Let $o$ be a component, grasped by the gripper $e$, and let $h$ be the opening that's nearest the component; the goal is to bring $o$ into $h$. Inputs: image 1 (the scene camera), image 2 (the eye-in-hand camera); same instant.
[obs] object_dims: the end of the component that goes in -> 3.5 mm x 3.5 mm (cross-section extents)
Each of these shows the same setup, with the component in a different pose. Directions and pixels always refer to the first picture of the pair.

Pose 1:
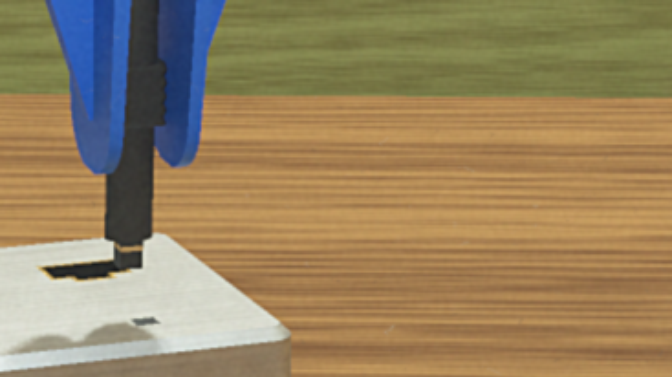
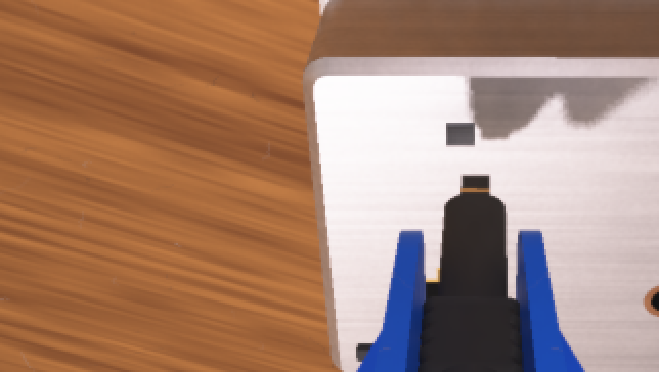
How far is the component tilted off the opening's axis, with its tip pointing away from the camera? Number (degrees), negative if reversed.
1
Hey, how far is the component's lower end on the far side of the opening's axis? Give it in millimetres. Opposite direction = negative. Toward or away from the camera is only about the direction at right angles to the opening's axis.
1.1
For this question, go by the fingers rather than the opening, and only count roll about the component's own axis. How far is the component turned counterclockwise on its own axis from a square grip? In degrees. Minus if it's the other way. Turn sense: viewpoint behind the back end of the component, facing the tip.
0
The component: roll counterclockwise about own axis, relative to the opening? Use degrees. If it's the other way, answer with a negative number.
0
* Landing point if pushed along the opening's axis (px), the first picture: (128, 319)

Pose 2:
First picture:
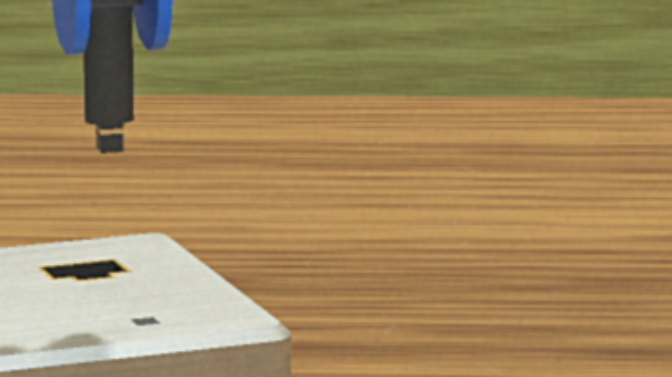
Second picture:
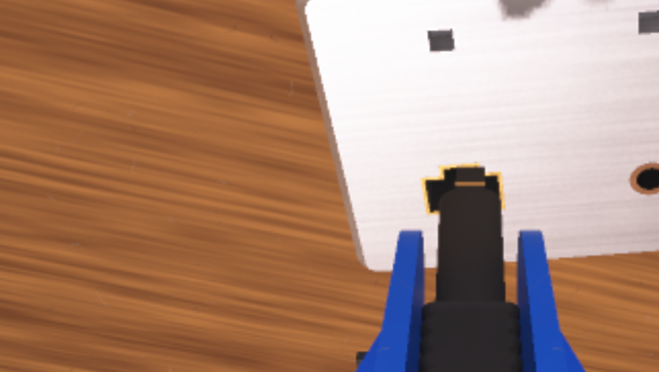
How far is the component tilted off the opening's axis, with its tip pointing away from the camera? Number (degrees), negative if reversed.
0
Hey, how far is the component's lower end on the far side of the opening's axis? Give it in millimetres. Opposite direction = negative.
2.6
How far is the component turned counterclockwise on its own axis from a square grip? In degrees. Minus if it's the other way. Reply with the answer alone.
0
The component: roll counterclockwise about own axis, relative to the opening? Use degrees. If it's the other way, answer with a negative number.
-6
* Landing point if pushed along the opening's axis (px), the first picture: (112, 316)
